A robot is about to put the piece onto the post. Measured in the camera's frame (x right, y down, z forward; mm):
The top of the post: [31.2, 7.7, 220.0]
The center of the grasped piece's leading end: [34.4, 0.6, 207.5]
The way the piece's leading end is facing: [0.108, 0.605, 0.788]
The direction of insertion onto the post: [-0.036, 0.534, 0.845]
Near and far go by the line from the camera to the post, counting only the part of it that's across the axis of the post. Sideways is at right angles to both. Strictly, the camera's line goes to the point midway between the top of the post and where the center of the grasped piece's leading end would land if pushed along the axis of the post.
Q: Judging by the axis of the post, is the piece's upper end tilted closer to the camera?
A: No
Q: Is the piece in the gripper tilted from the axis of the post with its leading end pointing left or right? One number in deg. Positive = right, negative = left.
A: +10
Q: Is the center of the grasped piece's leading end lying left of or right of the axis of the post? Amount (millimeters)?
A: Right, 2.8 mm
